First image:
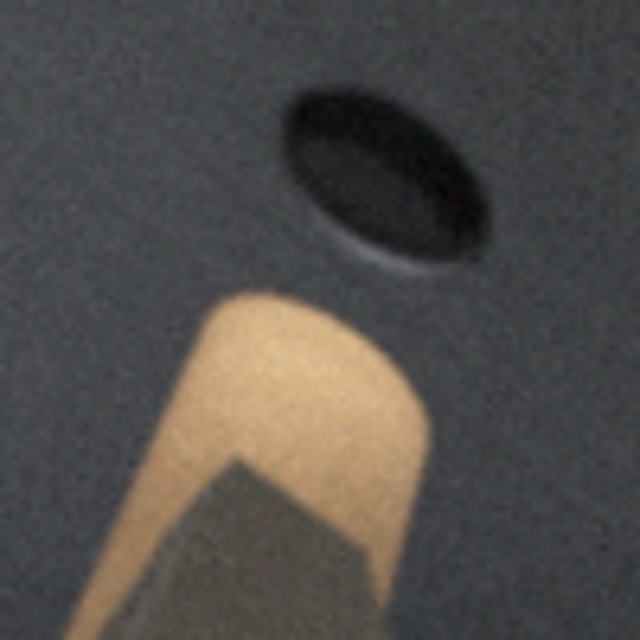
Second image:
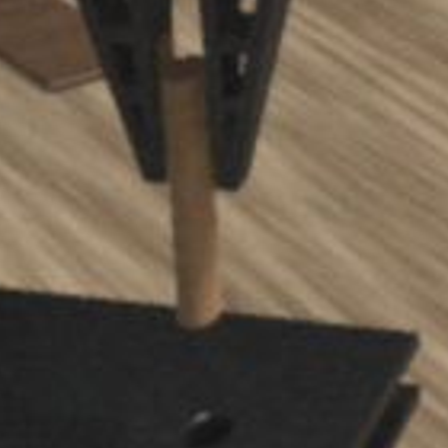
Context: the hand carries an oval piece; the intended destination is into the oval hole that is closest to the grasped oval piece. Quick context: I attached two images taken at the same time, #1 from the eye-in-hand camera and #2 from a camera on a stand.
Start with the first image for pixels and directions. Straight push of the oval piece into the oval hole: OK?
Yes. It's lined up and straight, so slide it straight in.
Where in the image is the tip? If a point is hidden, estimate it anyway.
(315, 390)
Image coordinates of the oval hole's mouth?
(382, 181)
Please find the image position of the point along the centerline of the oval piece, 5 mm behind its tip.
(294, 449)
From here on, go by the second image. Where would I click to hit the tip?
(200, 312)
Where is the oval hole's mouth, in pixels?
(208, 430)
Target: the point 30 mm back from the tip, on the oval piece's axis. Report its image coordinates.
(188, 125)
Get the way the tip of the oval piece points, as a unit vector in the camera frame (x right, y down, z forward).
[0.02, 0.81, 0.59]
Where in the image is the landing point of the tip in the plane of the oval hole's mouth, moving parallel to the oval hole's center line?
(208, 431)
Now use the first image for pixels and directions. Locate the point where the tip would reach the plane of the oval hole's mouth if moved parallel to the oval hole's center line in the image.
(386, 181)
